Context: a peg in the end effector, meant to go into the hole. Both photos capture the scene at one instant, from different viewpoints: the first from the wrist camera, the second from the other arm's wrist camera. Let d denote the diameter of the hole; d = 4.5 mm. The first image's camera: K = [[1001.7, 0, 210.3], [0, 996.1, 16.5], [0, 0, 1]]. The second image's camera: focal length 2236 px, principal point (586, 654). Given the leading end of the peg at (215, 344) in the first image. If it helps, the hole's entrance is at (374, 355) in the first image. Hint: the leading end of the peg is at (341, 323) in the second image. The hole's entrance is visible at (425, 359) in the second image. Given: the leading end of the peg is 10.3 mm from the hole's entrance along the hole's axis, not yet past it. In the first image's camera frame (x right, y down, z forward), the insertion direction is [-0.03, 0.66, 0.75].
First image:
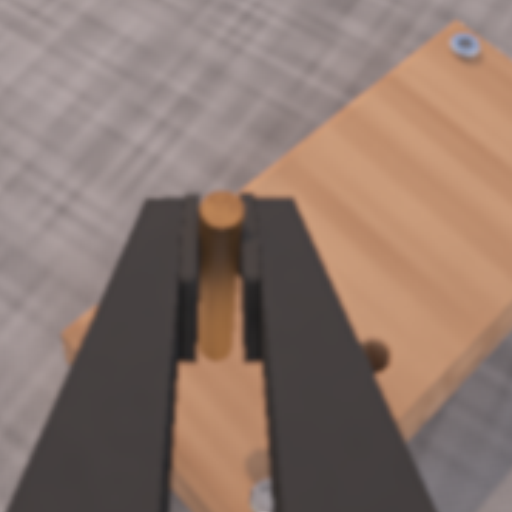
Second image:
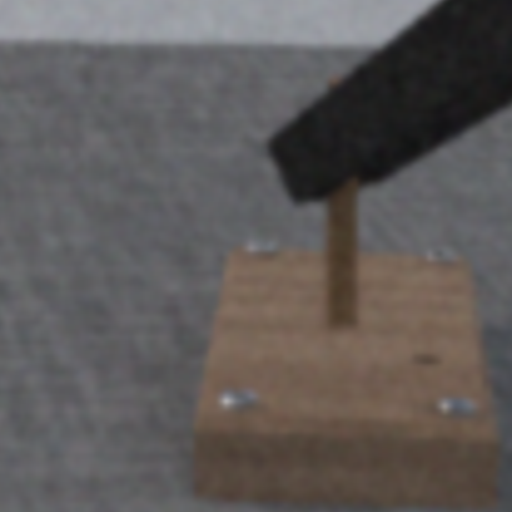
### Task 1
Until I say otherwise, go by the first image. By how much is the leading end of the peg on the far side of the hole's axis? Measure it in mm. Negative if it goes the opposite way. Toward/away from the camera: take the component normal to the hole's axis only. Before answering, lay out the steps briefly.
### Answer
The first image: leading end at (215, 344), hole at (374, 355)
The second image: leading end at (341, 323), hole at (425, 359)
Let g be the gap along the axis, d the offset away from the first image's camera, and s the offset to the right in the first image
s ≈ -19.4 mm
In the first image it looks -6.7 mm out along the axis: 0.42 g + 0.9 d + 0.15 s = -6.7
In the second image it looks 4.1 mm out along the axis: 0.95 g + 0.26 d + 0.17 s = 4.1
Solving: g = 10.2 mm, d = -9.0 mm
=> -9.0
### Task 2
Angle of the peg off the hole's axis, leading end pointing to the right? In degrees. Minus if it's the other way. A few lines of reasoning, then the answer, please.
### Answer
Leading end at (215, 344)
30 mm back along its center line: (221, 218)
If it were straight, that would be at (226, 220)
The difference has a component of 5.1 px to the left
At about 10.18 px/mm, that's 5.1 / 10.18 = 0.5 mm
Its top leans asin(0.5 / 30) = 1° that way, so its leading end points to the right
=> 1
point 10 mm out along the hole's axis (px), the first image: (387, 323)
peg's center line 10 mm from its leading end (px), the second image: (341, 249)
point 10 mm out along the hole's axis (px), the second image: (428, 291)
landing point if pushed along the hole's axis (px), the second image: (339, 397)
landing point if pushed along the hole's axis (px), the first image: (213, 377)
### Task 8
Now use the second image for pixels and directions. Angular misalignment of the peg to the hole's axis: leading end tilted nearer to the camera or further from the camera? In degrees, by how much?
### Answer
0°
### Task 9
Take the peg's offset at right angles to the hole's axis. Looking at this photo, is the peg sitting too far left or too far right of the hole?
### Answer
It's sitting too far left.
